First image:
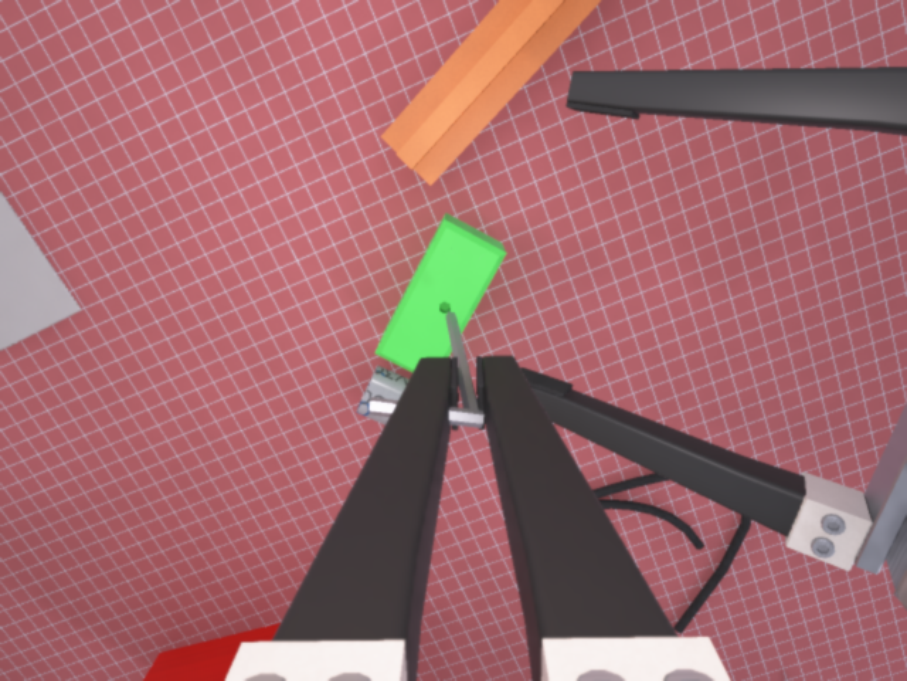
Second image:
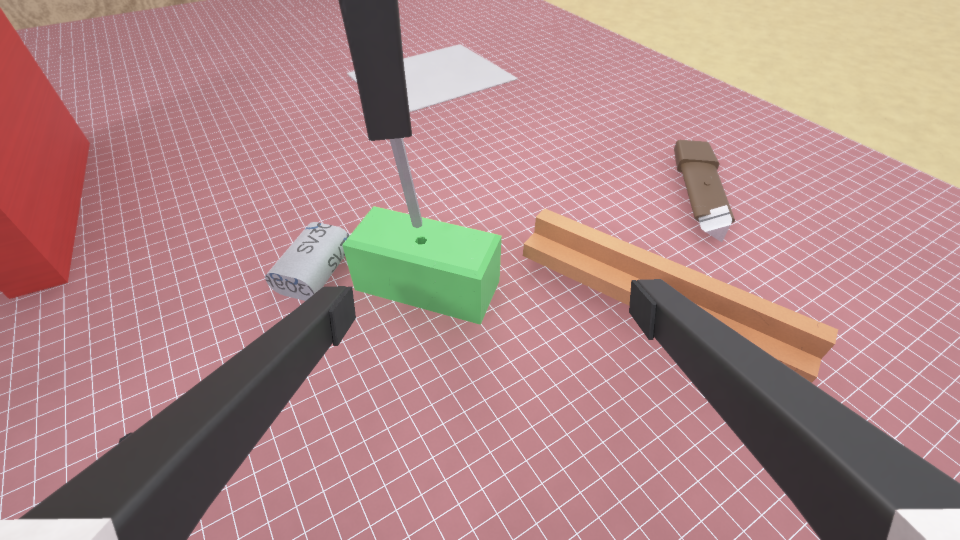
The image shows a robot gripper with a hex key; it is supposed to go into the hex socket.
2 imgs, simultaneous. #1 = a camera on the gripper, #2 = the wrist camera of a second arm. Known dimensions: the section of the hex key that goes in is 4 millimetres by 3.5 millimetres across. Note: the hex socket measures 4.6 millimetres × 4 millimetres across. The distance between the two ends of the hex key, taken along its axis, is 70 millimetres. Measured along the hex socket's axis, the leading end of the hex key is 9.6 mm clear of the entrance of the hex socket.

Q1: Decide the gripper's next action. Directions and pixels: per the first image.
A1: Swing the hex key's back end 5° left and 5° toward the top of the picture, pivoting on its tip. Turn it 18° clockwise, as seen from its back end. Move the hex key 2.3 mm left. Then slide it straight in.
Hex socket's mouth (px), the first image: [444, 307]
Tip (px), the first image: [450, 316]
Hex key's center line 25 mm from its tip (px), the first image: [457, 345]
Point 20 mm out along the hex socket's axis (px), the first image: [443, 323]
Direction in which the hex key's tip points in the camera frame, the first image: [-0.08, -0.38, 0.92]
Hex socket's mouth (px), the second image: [421, 240]
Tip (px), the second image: [417, 224]
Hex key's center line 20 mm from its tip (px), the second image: [406, 181]
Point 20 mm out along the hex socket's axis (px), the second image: [415, 196]
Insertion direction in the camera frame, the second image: [0.00, 0.70, 0.72]
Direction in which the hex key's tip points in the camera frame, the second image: [0.07, 0.62, 0.78]
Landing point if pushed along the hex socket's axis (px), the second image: [420, 244]
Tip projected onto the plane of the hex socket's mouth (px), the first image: [451, 309]
